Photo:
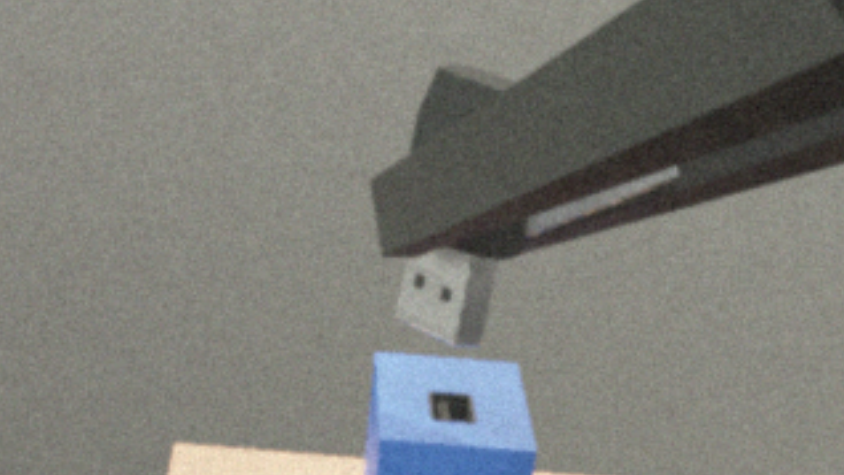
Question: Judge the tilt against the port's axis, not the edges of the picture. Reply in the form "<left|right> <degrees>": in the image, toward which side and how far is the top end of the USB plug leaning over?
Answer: right 6

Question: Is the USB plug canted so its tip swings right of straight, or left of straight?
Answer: Left

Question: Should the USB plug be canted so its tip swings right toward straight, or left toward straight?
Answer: Right

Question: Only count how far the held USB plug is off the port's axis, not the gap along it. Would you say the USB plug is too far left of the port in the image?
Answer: Yes

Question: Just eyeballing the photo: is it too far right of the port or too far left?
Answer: It's too far left.

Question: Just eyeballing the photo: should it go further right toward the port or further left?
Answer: It should go further right.
